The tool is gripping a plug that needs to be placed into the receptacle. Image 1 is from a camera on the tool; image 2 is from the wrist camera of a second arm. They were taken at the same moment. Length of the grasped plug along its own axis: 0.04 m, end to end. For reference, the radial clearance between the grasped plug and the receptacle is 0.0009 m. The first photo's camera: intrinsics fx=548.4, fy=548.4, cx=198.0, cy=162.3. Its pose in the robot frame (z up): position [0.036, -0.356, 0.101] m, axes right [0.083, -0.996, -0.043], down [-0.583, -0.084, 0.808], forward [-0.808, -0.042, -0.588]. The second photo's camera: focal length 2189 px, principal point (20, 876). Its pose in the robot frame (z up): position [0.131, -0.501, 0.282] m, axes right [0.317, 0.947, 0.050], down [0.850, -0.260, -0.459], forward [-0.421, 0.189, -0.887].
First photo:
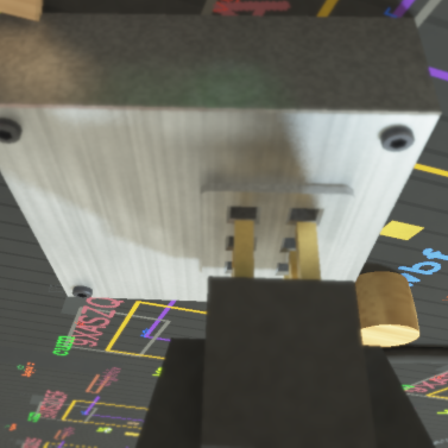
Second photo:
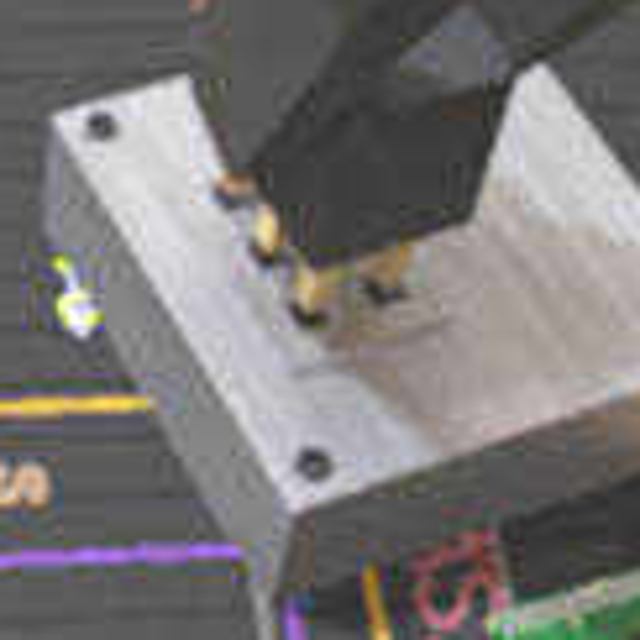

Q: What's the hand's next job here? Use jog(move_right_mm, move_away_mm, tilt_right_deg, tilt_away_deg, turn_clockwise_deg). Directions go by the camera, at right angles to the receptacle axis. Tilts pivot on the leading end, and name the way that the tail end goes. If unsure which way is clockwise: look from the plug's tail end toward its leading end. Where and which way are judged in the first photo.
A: jog(0.0, 0.0, 0, 0, 0)
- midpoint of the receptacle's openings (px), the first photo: (268, 244)
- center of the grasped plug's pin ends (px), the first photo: (269, 253)
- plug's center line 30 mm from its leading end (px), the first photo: (274, 404)
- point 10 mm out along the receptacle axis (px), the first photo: (270, 288)
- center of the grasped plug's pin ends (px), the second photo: (310, 228)
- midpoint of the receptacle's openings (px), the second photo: (308, 239)
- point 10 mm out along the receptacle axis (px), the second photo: (319, 188)
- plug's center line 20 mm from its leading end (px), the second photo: (335, 122)
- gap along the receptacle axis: 2 mm
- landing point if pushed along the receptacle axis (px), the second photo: (308, 239)
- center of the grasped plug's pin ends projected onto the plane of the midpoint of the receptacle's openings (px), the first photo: (268, 244)
